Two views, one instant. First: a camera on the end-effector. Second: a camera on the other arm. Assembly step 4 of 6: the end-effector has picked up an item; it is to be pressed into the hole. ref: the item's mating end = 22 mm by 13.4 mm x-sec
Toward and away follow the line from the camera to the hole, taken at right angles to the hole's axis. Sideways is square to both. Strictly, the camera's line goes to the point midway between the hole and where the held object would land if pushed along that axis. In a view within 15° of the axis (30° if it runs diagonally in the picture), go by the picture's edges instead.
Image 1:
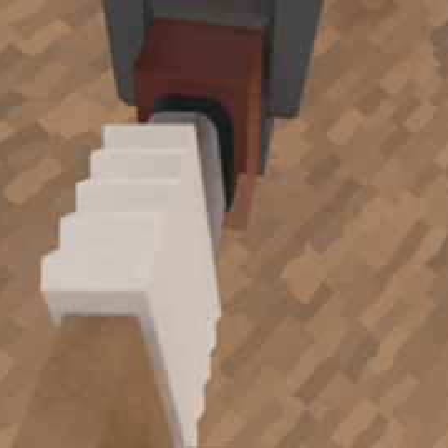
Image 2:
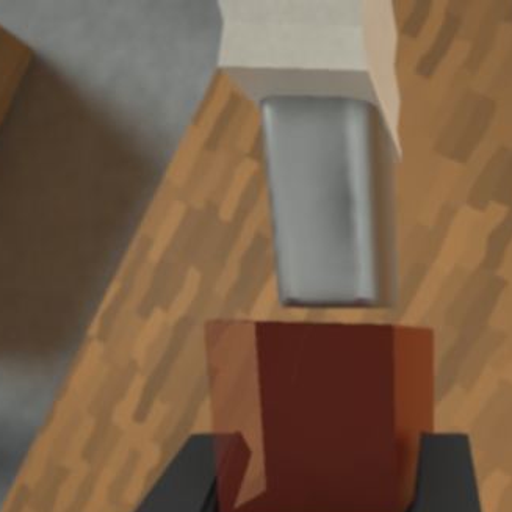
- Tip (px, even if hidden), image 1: (188, 168)
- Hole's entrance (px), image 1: (194, 159)
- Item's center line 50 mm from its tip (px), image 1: (141, 334)
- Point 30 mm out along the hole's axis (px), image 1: (166, 252)
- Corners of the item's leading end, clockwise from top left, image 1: (146, 112), (213, 112), (225, 216), (166, 216)
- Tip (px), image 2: (345, 307)
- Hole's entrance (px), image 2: (338, 324)
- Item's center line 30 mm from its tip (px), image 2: (328, 59)
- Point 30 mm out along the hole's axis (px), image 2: (330, 81)
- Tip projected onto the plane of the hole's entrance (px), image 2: (345, 324)
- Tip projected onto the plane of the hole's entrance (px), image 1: (190, 162)

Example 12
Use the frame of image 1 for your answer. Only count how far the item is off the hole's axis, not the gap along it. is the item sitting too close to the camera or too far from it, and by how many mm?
too far from the camera, 0.8 mm

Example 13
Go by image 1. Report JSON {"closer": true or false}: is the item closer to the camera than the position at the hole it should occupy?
{"closer": false}

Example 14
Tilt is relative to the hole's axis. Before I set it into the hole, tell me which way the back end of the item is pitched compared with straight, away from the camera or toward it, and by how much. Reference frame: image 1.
Toward the camera by 3°

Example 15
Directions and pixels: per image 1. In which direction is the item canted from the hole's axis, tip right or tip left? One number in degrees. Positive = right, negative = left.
-1

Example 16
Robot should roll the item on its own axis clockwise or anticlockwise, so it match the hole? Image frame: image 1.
clockwise

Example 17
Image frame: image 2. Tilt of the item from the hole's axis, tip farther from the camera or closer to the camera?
Farther

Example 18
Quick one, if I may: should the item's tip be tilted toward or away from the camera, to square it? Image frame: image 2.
Toward
